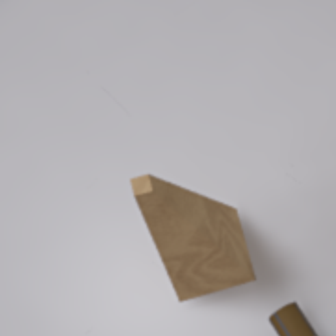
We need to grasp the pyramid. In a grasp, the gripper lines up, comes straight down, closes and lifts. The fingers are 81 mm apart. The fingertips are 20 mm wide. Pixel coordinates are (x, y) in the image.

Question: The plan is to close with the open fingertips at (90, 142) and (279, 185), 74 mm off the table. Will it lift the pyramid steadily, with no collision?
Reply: No.
